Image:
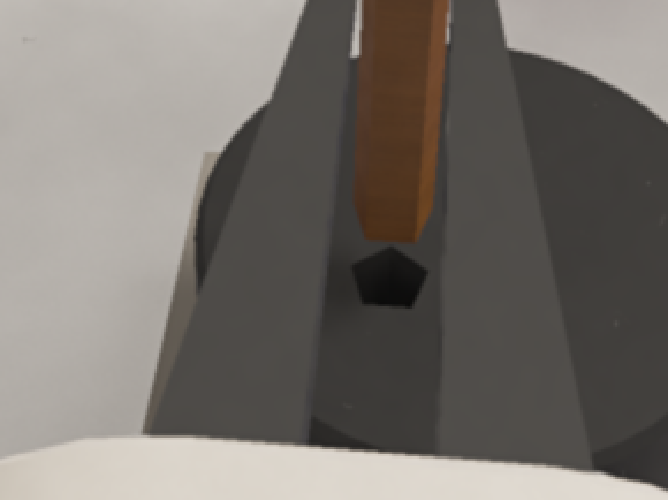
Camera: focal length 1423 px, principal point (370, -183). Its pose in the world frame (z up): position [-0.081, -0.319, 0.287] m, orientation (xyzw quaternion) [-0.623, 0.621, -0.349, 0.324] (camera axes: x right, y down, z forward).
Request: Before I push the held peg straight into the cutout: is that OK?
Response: Yes. It's lined up and straight, so slide it straight in.

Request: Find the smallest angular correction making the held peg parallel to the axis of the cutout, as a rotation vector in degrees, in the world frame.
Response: [0, 0, 0]

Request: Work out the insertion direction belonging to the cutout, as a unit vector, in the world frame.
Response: [0.00, 0.00, -1.00]

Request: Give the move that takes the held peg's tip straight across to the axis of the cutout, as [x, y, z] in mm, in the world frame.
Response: [0.0, -0.1, 0.0]

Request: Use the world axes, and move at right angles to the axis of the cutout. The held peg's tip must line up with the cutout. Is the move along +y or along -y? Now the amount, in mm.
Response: 0 mm

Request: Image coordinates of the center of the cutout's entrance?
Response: (389, 278)

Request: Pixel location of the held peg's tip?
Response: (392, 214)

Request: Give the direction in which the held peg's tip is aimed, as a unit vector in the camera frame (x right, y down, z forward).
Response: [-0.03, 0.84, 0.55]

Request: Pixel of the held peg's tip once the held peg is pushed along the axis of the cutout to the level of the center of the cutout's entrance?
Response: (388, 278)

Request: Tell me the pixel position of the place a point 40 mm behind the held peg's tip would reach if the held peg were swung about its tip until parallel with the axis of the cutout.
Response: (403, 28)
